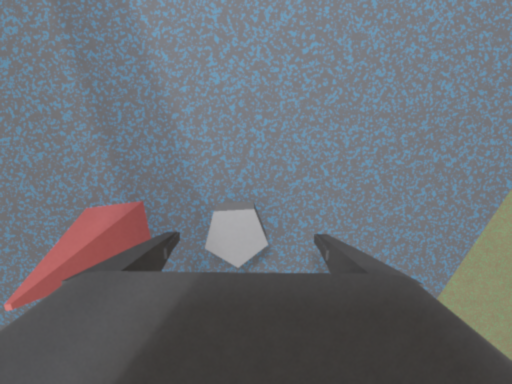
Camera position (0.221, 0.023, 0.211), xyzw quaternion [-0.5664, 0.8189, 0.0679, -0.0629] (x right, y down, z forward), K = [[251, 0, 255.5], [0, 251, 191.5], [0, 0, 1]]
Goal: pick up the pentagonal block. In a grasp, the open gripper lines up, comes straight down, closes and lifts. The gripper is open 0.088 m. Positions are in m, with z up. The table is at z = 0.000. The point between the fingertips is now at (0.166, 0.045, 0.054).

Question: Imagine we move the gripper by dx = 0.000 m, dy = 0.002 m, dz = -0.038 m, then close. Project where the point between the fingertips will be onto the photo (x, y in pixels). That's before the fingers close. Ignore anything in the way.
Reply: (245, 221)

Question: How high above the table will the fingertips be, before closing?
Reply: 0.017 m

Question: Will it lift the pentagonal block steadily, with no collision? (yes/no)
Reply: yes

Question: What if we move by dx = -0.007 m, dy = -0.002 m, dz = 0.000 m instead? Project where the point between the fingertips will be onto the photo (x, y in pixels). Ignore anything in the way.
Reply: (254, 244)

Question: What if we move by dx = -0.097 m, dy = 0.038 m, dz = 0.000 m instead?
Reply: (246, 372)
